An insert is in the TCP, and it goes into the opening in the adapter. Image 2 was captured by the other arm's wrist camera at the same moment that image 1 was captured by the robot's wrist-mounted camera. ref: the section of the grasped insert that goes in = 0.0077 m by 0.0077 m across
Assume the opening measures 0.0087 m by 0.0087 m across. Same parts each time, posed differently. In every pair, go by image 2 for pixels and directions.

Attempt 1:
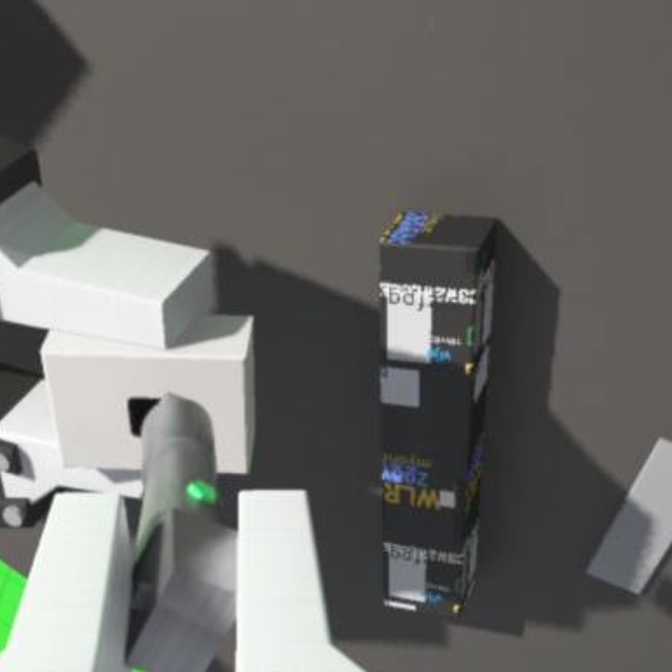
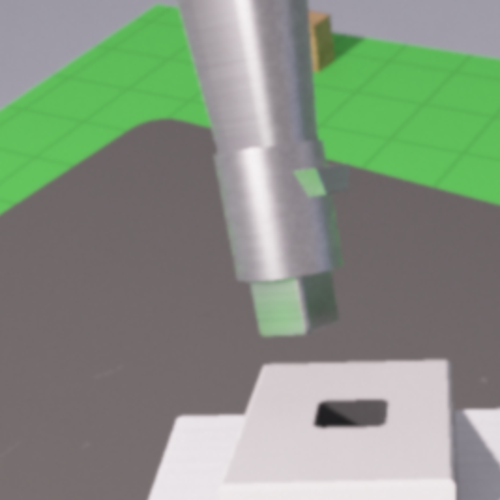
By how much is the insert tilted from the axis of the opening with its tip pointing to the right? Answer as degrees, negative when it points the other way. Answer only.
5.1
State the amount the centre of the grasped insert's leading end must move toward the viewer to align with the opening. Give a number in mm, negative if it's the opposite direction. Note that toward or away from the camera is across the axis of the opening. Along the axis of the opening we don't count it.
7.2
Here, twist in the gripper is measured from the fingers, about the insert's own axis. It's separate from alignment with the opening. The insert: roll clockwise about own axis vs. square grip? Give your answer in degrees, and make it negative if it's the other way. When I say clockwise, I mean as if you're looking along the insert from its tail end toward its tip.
27.0
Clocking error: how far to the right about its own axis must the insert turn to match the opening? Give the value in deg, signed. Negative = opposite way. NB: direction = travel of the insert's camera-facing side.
26.9
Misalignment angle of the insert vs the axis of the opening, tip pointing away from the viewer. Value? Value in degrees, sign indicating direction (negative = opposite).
-9.7
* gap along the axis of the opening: 8.9 mm

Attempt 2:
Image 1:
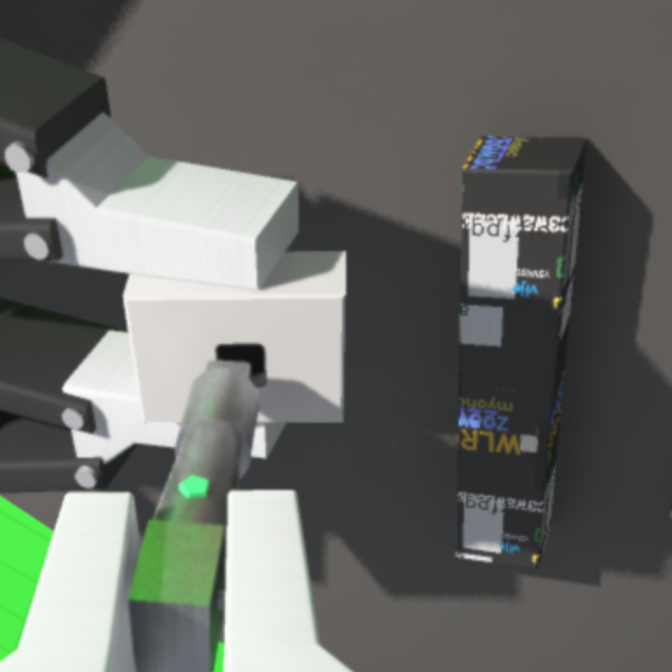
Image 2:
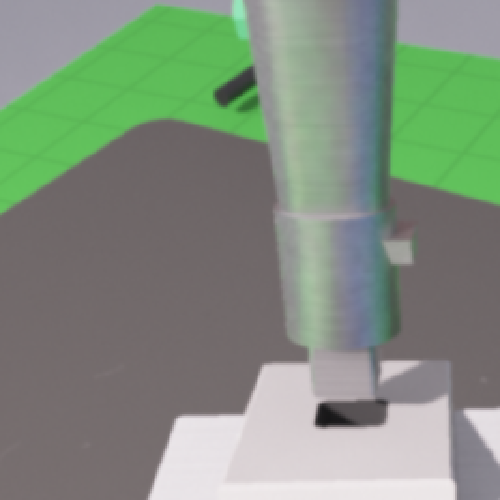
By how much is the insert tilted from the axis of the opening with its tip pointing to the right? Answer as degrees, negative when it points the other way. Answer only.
0.2
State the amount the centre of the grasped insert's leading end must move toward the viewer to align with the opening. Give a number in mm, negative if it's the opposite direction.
-1.9
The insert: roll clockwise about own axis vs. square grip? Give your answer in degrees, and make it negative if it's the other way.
2.3
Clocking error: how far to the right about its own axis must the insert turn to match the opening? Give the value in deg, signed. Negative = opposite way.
3.9
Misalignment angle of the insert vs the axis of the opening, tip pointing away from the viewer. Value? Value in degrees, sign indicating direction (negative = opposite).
2.4
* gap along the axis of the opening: 4.4 mm

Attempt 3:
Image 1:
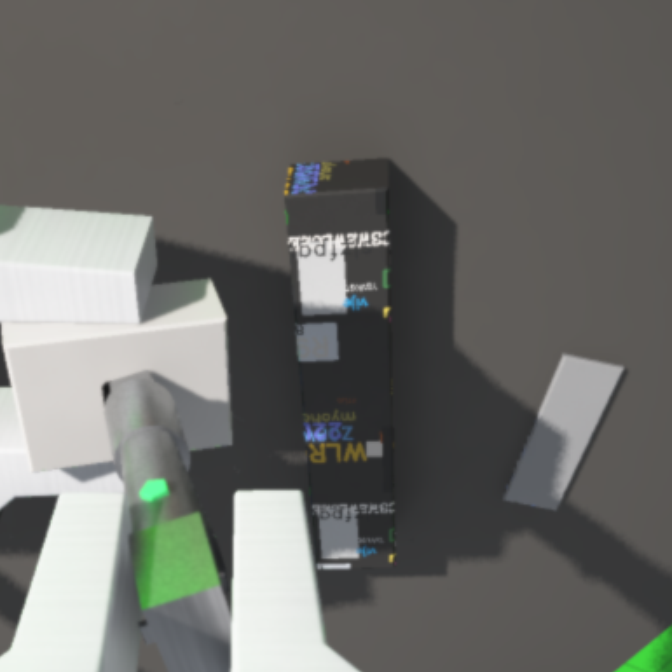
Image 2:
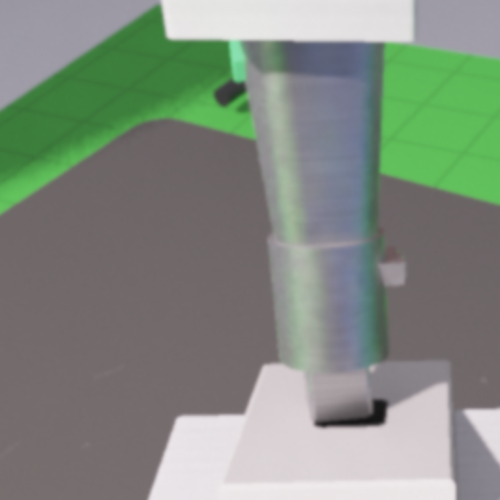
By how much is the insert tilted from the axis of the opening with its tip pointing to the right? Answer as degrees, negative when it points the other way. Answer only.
0.0
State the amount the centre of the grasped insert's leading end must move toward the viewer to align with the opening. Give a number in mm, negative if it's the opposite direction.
1.4
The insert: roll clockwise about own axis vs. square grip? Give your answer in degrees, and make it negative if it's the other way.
-11.6
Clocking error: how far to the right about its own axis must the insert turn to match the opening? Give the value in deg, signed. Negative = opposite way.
-11.3
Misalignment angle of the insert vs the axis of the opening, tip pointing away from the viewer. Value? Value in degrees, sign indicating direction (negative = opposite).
0.0
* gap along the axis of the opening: 0.1 mm

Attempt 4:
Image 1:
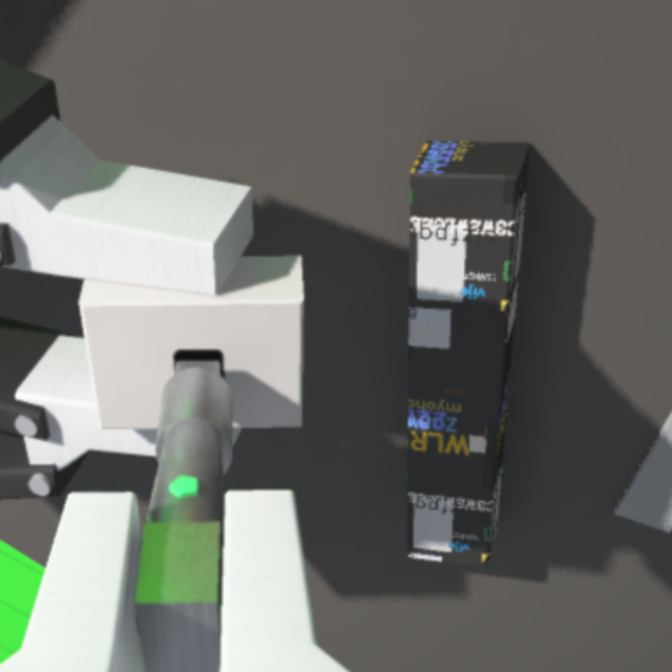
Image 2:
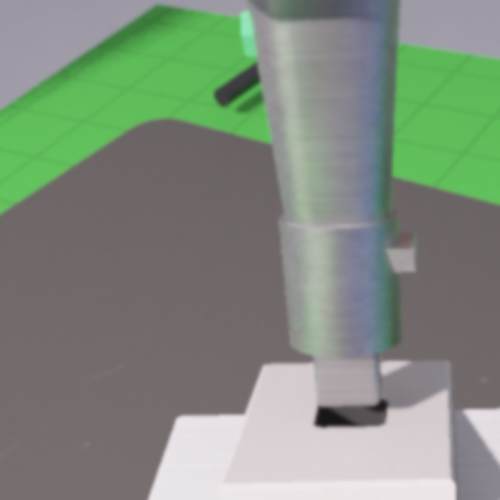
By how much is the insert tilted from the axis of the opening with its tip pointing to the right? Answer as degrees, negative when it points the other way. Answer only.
0.0
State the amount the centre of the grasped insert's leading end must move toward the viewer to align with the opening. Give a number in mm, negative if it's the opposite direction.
0.0
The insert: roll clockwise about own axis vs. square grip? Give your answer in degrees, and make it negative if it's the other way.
0.0
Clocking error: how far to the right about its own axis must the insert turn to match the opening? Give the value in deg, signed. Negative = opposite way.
0.0
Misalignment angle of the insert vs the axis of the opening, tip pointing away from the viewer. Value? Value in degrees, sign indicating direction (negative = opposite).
0.0
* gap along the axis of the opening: 2.5 mm
